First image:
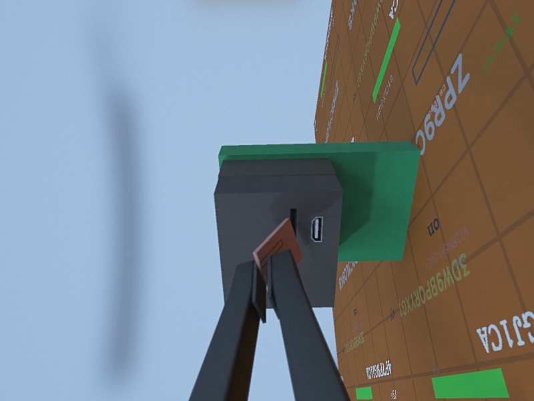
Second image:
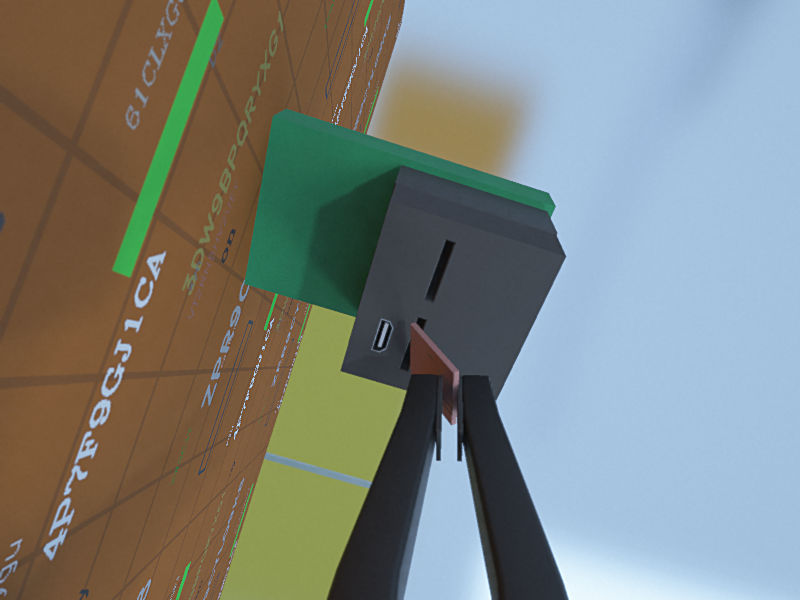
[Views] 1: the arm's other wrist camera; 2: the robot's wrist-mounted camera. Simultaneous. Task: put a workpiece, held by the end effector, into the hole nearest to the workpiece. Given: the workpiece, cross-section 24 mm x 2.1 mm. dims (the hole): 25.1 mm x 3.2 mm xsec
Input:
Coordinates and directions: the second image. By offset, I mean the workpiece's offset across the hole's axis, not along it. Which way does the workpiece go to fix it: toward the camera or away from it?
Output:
Away from the camera, 1.9 mm.

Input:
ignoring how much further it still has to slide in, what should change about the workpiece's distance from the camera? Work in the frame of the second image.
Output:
make it farther

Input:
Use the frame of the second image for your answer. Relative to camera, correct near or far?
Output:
Far

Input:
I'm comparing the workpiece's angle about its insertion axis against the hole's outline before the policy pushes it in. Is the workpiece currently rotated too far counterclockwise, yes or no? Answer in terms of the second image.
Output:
Yes.

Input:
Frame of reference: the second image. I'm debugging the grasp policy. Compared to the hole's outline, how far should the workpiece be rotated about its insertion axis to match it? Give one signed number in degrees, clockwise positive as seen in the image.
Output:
18.4°

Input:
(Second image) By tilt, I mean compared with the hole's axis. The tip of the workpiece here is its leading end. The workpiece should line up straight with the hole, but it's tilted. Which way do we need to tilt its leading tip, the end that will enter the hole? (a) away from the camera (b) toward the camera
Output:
a

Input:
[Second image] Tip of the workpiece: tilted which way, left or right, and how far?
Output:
31.2° to the left

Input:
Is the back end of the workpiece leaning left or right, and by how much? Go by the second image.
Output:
Right, 31.2°
